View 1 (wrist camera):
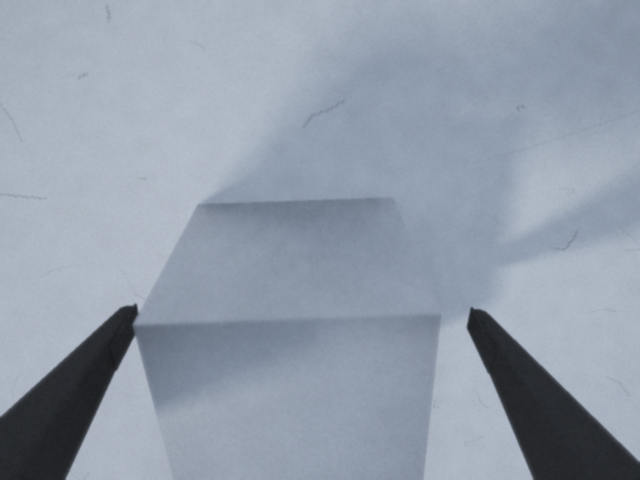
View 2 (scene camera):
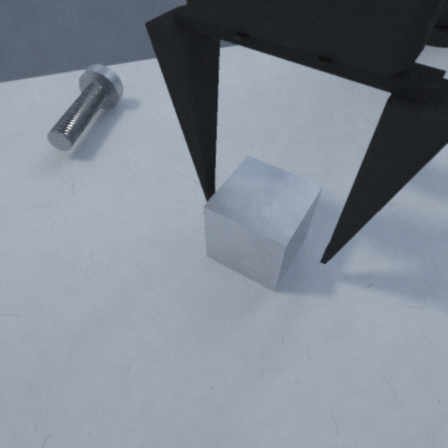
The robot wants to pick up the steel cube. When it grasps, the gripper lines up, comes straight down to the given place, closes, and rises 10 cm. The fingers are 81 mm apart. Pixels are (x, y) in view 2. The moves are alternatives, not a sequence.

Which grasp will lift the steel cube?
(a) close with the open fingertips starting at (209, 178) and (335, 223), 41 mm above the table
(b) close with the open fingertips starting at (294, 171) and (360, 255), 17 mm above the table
(a)
